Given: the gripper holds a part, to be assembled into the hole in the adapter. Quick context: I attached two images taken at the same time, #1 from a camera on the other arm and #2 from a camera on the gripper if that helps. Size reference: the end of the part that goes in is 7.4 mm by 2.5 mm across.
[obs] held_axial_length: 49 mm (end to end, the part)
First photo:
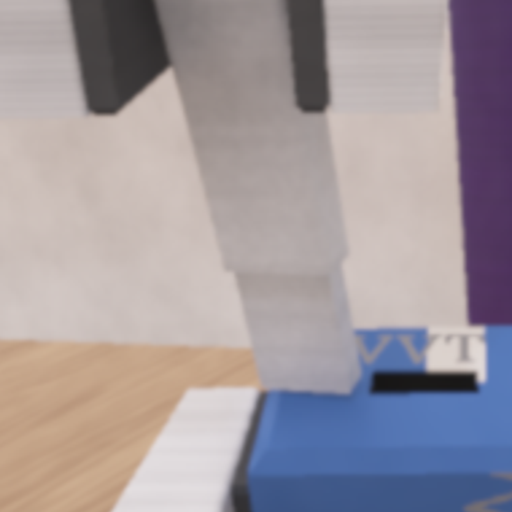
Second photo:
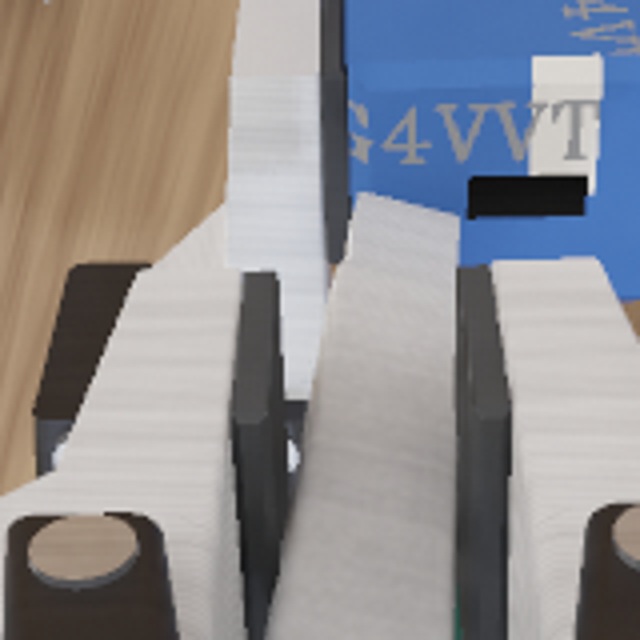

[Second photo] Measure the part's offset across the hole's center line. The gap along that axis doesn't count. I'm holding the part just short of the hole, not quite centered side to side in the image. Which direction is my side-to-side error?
Leftward.
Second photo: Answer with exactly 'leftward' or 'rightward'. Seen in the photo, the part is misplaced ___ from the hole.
leftward
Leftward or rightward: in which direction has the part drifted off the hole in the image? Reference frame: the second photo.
Leftward
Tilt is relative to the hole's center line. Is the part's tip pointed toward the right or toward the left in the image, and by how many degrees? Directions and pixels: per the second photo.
Toward the right, 5°
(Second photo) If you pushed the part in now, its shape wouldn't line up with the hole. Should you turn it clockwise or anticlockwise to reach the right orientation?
Turn it anticlockwise.
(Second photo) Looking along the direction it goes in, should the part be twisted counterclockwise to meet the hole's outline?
Yes.
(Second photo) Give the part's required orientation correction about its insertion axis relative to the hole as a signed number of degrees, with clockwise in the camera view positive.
-16°
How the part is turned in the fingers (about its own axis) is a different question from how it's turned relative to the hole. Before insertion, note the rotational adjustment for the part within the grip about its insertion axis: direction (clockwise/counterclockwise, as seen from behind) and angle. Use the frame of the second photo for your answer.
Counterclockwise, 16°
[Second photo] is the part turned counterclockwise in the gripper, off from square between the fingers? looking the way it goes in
no
